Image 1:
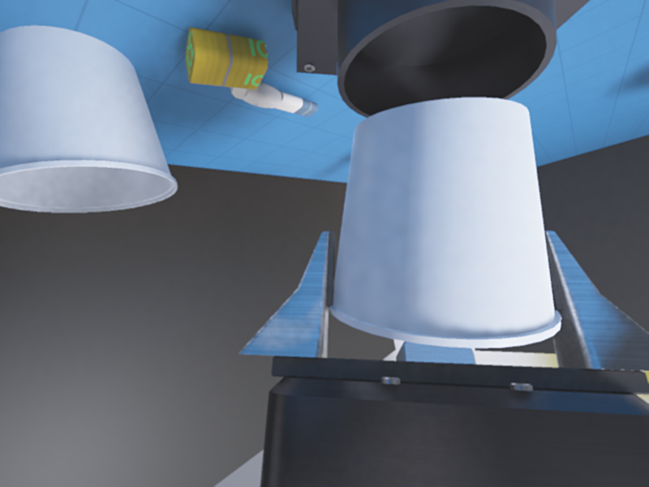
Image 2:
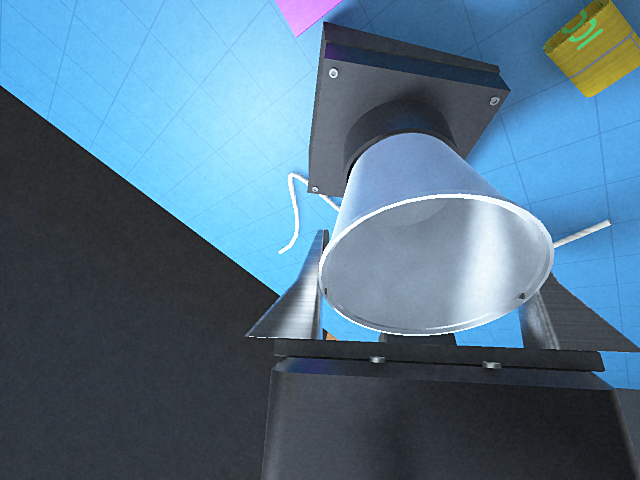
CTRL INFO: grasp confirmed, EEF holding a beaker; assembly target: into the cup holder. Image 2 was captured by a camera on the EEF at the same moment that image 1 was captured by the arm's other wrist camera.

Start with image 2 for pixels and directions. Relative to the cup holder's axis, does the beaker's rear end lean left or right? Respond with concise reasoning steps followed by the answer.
Leading end at [401, 185]
50 mm back along its center line: [419, 259]
If it were straight, that would be at [416, 271]
The difference has a component of 4.9 px right
At about 2.75 px/mm, that's 4.9 / 2.75 = 1.8 mm
Its rear end leans asin(1.8 / 50) = 2° that way, so its leading end points left
=> right
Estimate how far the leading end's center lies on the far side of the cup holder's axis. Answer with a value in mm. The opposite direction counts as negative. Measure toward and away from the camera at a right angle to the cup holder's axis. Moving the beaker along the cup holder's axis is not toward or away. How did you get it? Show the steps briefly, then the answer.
Image 2: leading end at [401, 185], cup holder at [399, 180]
Image 1: leading end at [434, 127], cup holder at [435, 81]
Let g be the gap along the axis, d the offset away from image 2's camera, and s the offset to the right in image 2
s ≈ 0.8 mm
In image 2 it looks 2.7 mm out along the axis: 0.67 g + 0.74 d = 2.7
In image 1 it looks 14.1 mm out along the axis: 0.86 g - 0.5 d + 0.01 s = 14.1
Solving: g = 12.1 mm, d = -7.3 mm
=> -7.3
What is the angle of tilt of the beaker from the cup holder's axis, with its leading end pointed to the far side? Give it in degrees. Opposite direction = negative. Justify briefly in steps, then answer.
Leading end at [401, 185]
50 mm back along its center line: [419, 259]
If it were straight, that would be at [416, 271]
The difference has a component of 10.6 px to the near side
At about 1.35 px/mm, that's 10.6 / 1.35 = 7.9 mm
Its rear end leans asin(7.9 / 50) = 9° that way, so its leading end points to the far side
=> 9
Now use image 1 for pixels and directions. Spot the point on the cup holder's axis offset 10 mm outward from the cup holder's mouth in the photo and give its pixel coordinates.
[435, 111]
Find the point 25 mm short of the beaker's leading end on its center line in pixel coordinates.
[432, 201]
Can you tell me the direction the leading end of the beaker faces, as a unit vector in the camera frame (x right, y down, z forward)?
[-0.01, -1.00, -0.09]
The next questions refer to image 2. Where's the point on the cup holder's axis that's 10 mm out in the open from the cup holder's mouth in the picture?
[401, 193]
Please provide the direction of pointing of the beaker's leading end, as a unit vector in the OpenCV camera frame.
[0.09, -0.69, 0.72]
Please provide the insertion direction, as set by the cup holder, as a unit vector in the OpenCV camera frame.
[0.07, -0.80, 0.60]
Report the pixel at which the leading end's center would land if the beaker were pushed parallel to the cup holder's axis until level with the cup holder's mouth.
[399, 170]
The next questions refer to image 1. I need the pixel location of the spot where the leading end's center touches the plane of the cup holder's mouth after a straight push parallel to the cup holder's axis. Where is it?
[433, 93]
